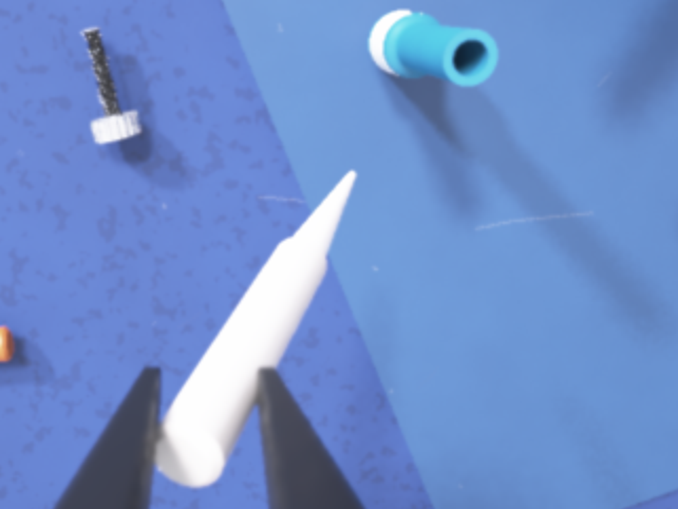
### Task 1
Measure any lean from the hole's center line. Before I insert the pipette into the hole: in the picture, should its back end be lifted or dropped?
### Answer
Lifted
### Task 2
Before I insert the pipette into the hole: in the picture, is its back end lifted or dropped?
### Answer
Dropped
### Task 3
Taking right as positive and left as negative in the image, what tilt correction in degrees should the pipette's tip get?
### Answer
-19°
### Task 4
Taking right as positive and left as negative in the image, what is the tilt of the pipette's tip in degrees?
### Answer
19°
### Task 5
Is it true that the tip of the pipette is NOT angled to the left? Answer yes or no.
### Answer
yes
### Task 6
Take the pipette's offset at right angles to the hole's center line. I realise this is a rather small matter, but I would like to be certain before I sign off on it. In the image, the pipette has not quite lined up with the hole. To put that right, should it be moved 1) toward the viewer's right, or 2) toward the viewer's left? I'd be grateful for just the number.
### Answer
1
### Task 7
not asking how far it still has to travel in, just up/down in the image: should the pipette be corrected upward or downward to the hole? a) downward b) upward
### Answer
b
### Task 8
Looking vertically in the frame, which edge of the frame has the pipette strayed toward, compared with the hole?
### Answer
The bottom edge
